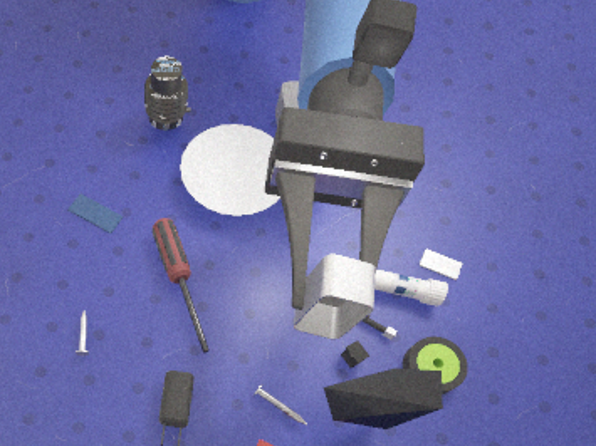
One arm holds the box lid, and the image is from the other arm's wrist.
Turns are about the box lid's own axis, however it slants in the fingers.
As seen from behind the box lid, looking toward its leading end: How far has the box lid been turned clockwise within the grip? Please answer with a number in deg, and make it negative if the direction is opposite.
-10
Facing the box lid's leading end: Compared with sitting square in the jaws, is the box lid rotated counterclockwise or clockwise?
clockwise
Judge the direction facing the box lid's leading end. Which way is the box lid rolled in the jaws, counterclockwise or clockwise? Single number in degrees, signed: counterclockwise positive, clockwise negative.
-10
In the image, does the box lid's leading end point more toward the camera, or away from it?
toward
